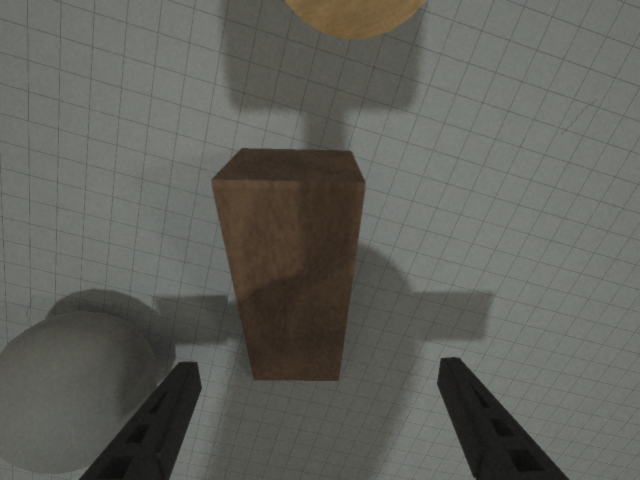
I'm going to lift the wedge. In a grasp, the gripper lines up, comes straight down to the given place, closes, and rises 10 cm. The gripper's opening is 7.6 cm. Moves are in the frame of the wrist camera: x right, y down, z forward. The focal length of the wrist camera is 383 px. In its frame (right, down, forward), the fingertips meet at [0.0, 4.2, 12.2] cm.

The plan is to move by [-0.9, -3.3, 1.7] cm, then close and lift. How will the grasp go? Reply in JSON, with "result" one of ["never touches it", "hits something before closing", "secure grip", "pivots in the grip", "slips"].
{"result": "secure grip"}

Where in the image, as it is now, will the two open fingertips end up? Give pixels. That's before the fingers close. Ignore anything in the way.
[188, 267] and [398, 264]

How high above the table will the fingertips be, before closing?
1.5 cm

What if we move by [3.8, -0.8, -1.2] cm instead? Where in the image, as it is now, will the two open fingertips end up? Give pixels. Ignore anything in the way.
[318, 362] and [582, 357]

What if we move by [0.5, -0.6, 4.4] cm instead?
[244, 325] and [418, 323]
